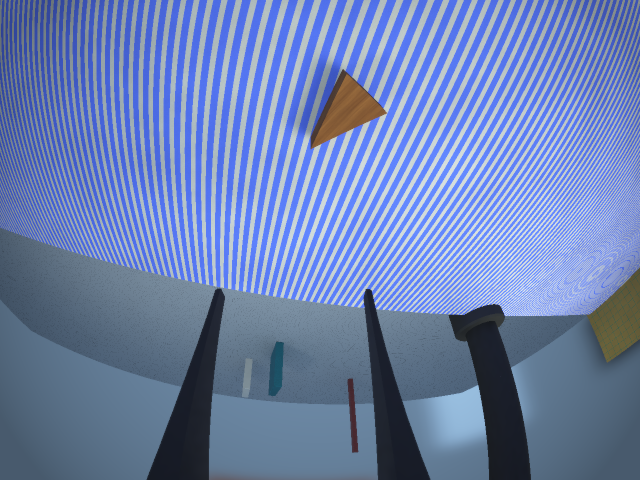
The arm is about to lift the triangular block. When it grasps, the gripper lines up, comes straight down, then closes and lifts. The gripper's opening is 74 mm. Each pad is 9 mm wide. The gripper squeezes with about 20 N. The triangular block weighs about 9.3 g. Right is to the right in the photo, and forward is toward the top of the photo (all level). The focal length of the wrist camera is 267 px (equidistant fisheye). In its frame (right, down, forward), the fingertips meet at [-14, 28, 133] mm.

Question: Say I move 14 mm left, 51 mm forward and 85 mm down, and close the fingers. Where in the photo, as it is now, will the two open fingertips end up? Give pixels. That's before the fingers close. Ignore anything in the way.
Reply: [216, 135] and [330, 131]

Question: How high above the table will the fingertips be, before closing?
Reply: 6 mm

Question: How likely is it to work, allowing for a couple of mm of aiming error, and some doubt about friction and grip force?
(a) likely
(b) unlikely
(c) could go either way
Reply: b
